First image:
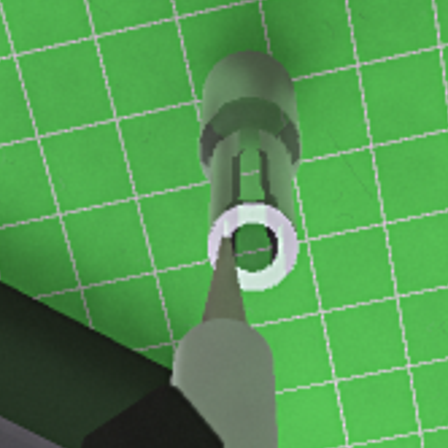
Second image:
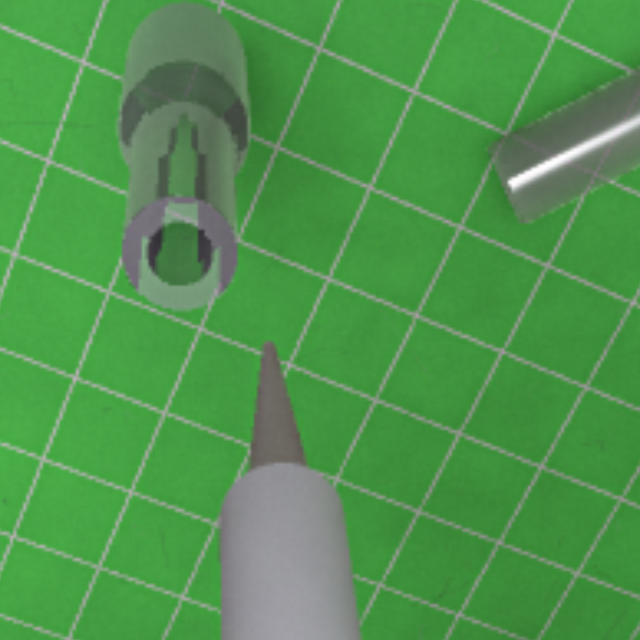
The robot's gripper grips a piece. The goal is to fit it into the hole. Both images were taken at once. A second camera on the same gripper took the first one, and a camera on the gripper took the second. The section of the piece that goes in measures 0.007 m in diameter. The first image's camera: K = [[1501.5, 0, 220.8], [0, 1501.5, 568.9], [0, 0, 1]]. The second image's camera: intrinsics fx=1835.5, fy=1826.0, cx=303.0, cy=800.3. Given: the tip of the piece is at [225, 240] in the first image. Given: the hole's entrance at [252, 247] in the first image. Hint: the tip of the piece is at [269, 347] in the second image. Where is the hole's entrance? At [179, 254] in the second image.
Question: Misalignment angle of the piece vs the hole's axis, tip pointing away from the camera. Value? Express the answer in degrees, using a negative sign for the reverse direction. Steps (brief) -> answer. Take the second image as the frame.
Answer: Tip at [269, 347]
50 mm back along its center line: [284, 558]
If it were straight, that would be at [285, 559]
The difference has a component of 0.3 px toward the camera
At about 10.21 px/mm, that's 0.3 / 10.21 = 0.0 mm
Its rear end leans asin(0.0 / 50) = 0° that way
=> 0
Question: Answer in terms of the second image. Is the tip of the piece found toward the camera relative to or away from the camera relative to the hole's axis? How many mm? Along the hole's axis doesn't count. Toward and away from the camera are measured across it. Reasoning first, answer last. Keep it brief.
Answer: The second image: tip at [269, 347], hole at [179, 254]
The first image: tip at [225, 240], hole at [252, 247]
Let g be the gap along the axis, d the offset away from the second image's camera, and s the offset to the right in the second image
s ≈ 9.9 mm
In the second image it looks 9.3 mm out along the axis: 0.32 g + 0.95 d - 0.06 s = 9.3
In the first image it looks -1.0 mm out along the axis: 0.33 g - 0.53 d - 0.78 s = -1.0
Solving: g = 24.1 mm, d = 2.3 mm
=> 2.3 mm away
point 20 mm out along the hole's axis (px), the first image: [254, 294]
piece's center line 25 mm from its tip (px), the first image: [224, 308]
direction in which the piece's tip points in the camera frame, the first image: [0.01, -0.52, 0.86]
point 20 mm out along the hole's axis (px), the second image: [177, 313]
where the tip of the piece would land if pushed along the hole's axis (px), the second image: [263, 272]
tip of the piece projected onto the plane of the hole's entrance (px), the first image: [226, 187]
